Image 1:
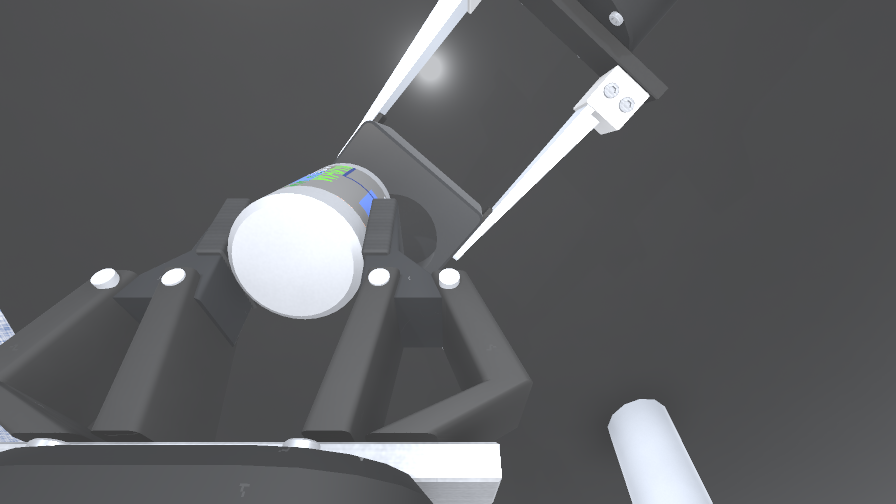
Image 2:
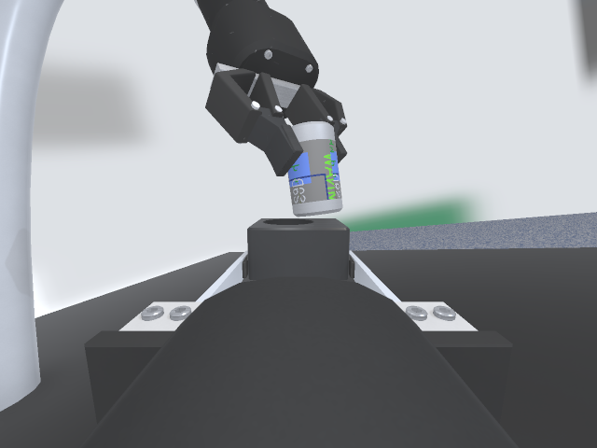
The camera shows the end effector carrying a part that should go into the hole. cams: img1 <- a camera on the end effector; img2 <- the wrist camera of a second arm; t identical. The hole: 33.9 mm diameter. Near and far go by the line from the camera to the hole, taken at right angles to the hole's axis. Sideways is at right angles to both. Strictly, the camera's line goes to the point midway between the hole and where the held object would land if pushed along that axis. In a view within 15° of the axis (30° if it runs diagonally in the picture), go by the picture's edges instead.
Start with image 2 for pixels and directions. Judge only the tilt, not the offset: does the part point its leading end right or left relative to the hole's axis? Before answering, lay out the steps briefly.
Leading end at (318, 213)
50 mm back along its center line: (308, 136)
If it were straight, that would be at (319, 134)
The difference has a component of 10.2 px left
At about 1.57 px/mm, that's 10.2 / 1.57 = 6.5 mm
Its back end leans asin(6.5 / 50) = 7° that way, so its leading end points right
Answer: right
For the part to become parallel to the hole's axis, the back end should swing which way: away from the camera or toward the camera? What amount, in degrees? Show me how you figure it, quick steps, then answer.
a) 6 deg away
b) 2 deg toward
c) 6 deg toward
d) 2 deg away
If it were straight, the part would be seen about 85° from end-on
It's seen about 87° from end-on
Its back end leans 87 - 85 = 2° away from the camera, so its leading end points toward the camera
Answer: b
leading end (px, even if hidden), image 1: (348, 207)
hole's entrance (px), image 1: (393, 238)
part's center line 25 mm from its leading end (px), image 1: (329, 226)
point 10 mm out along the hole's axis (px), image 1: (387, 243)
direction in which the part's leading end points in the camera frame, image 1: [0.00, -0.34, 0.94]
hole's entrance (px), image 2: (288, 221)
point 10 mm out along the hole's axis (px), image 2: (288, 206)
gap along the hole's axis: 5.1 mm
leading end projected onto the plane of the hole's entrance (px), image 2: (318, 221)
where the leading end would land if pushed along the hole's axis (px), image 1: (352, 205)
